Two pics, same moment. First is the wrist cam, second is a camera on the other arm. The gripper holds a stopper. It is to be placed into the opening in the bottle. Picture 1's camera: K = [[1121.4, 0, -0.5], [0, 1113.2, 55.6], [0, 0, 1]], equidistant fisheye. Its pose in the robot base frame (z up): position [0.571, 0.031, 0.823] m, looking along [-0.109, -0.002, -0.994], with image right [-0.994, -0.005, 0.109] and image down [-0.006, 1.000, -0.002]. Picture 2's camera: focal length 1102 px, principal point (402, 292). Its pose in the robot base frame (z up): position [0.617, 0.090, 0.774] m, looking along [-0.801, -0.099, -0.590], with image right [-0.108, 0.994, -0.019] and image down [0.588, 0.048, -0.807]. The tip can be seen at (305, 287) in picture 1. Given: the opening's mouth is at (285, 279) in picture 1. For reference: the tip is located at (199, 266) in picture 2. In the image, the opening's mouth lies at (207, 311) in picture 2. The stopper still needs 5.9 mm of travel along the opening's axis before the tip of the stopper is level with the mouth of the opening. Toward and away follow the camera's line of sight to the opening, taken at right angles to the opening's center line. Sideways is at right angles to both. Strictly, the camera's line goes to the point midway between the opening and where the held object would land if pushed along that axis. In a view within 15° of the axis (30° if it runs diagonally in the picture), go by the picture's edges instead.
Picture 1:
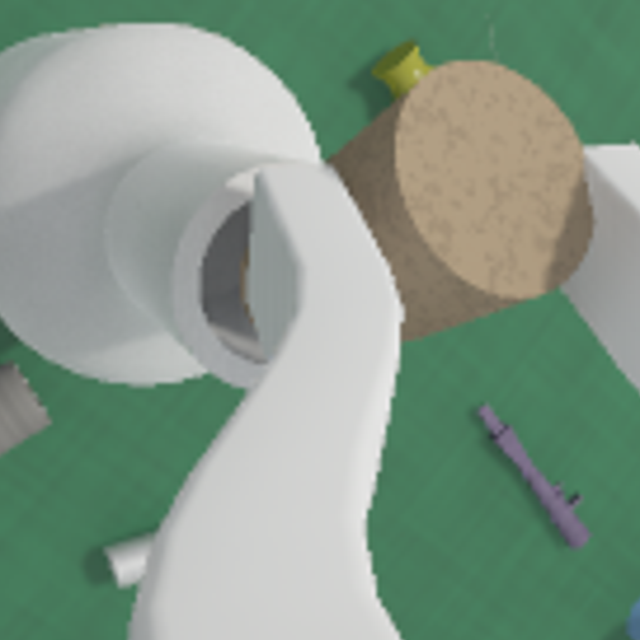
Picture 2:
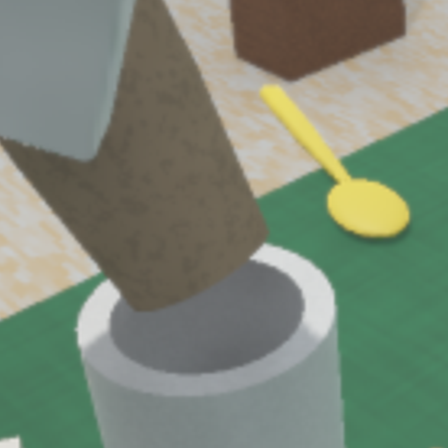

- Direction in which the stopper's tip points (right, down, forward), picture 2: [0.43, 0.82, 0.38]
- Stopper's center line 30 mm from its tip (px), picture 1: (456, 201)
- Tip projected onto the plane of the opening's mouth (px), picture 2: (206, 310)
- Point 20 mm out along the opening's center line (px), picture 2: (182, 150)
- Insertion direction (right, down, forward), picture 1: [-0.11, 0.00, 0.99]

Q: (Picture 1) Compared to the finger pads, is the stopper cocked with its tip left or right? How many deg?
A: Left, 15.3°
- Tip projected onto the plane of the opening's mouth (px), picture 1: (287, 277)
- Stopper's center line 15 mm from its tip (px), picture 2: (125, 144)

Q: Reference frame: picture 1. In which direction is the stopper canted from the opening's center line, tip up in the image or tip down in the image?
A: Down
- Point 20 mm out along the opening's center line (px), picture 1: (354, 315)

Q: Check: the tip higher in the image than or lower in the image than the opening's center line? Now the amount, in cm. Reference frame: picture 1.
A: 0.0 cm

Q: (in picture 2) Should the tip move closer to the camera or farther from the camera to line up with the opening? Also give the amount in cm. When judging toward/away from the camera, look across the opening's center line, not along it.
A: 0.0 cm
